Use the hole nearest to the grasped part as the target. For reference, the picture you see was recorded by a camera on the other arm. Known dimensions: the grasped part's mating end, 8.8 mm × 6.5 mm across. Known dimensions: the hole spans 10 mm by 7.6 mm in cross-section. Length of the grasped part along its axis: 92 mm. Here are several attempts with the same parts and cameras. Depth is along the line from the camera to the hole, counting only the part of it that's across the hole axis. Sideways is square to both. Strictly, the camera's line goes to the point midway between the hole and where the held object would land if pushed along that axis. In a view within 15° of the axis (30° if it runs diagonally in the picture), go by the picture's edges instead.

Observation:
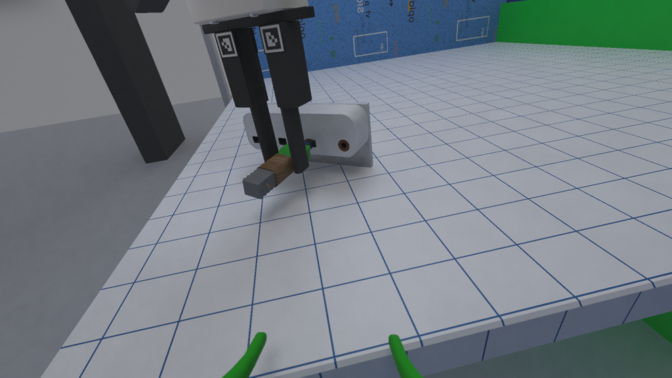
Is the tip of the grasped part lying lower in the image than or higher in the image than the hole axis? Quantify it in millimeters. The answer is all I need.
1.4 mm higher
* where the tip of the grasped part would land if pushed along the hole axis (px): (311, 141)

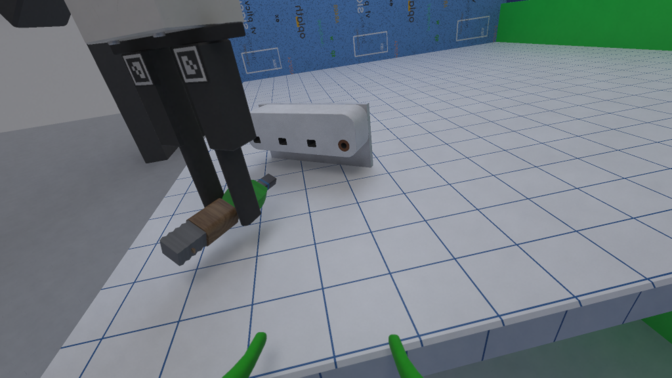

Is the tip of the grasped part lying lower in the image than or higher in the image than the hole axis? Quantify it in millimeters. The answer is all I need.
3.9 mm lower
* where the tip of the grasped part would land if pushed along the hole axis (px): (313, 146)

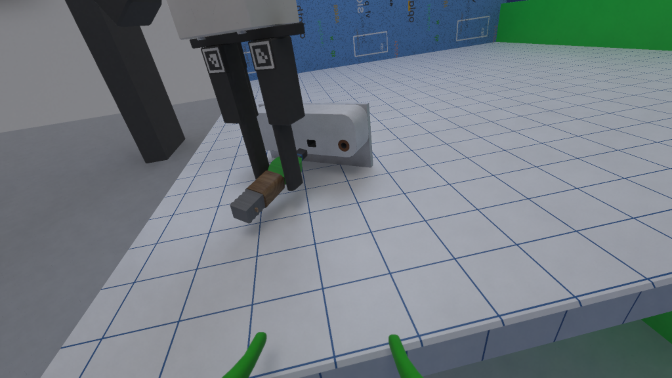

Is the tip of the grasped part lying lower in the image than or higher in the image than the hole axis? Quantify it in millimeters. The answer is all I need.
1.8 mm lower
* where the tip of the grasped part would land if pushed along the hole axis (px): (311, 145)

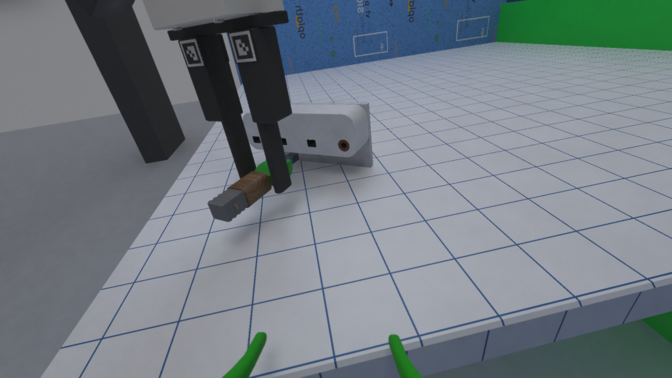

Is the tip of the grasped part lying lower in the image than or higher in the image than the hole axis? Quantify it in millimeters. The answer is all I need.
0.0 mm
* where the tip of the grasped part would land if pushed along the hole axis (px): (311, 143)

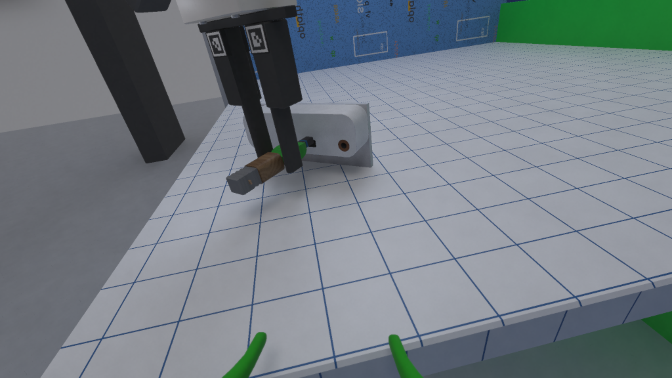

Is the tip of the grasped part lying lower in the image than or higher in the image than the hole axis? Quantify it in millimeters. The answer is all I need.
3.7 mm higher
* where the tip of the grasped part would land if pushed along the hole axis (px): (310, 139)
